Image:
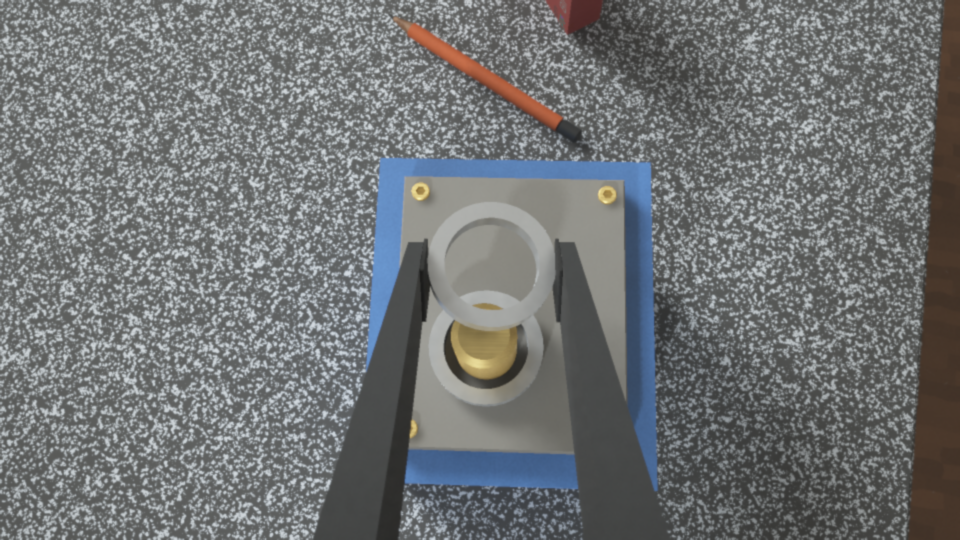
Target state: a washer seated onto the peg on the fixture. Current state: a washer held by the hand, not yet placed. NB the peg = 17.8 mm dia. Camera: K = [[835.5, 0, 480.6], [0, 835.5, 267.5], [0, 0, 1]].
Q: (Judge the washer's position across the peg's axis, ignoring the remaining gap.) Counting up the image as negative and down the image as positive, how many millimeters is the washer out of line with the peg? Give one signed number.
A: -16 mm

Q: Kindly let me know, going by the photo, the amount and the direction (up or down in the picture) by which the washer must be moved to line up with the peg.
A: Down, 16 mm

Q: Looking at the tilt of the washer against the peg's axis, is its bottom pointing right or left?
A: Left

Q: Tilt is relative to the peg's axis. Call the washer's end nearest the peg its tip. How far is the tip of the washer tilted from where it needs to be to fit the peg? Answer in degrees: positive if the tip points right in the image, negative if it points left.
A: -5°
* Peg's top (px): [483, 334]
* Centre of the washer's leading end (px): [490, 269]
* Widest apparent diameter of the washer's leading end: 125 px
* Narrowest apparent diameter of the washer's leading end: 120 px
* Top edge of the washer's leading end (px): [490, 209]
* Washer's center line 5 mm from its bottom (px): [491, 264]
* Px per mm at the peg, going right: 3.8
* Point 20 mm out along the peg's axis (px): [481, 319]
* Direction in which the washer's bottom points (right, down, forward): [-0.06, 0.24, 0.97]

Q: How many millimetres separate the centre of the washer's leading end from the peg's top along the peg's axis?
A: Can't tell exactly from nearly end-on: roughly 2 to 25 mm. A side view would help.
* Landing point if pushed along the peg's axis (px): [490, 274]
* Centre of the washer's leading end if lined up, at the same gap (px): [483, 330]
